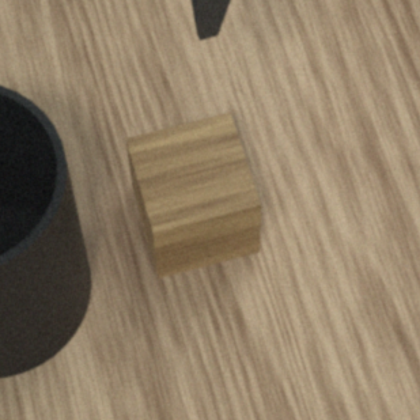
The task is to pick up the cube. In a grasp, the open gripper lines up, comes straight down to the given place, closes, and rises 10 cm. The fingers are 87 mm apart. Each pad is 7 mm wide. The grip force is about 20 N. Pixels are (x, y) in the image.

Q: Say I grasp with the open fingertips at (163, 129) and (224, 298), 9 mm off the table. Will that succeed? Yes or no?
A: Yes
